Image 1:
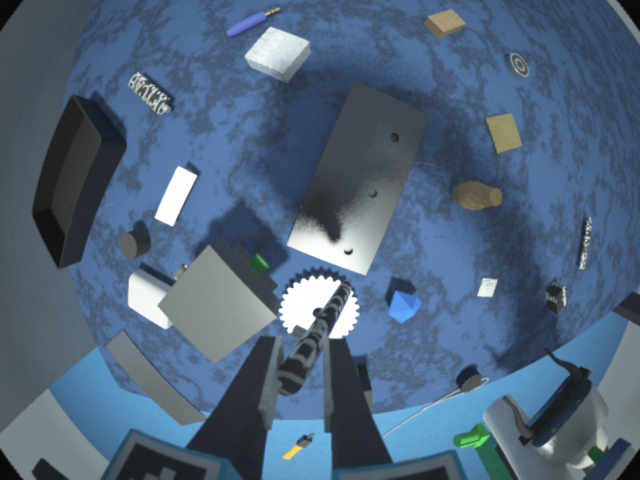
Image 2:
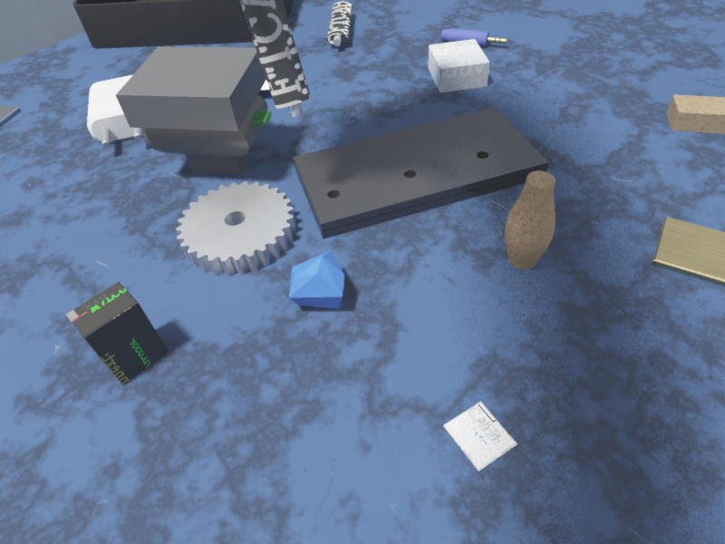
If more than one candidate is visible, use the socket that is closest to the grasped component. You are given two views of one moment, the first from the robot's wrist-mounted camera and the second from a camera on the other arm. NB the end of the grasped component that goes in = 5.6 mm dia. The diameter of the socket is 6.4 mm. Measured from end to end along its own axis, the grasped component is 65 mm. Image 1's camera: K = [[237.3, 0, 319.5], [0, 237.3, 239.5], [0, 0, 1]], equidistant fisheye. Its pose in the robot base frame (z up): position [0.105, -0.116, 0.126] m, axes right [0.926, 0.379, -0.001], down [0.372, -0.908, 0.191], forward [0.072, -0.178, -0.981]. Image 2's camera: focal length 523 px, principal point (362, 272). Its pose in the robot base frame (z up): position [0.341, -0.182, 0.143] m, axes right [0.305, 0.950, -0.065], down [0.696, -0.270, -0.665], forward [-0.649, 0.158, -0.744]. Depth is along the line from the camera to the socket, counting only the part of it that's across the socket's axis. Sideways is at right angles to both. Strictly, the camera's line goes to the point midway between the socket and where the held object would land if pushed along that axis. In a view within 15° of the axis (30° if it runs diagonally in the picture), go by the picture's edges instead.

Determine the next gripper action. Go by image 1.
Tilt the grasped component's tail end 16.0 degrees right and 7.4 degrees to the far side, pivoting on its leading end. Move the grasped component 9.5 mm right and 5.7 mm to the near side. Then push it straight in.
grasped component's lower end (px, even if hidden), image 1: (344, 290)
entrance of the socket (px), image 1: (348, 251)
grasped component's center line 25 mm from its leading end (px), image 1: (331, 312)
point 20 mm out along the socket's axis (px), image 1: (352, 259)
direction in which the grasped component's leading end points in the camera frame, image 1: [0.30, -0.16, 0.94]
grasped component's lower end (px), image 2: (297, 114)
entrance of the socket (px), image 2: (333, 194)
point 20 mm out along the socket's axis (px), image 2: (329, 161)
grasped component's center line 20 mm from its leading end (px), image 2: (282, 68)
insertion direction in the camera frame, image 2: [0.07, 0.67, 0.74]
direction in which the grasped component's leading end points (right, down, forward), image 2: [0.24, 0.81, 0.54]
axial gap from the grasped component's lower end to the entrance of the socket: 46.3 mm
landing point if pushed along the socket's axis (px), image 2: (311, 195)
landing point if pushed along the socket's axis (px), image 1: (337, 263)
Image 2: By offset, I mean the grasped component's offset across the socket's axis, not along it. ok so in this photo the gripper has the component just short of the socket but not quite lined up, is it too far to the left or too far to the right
too far to the left
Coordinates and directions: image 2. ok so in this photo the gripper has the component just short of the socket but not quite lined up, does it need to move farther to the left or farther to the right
farther to the right
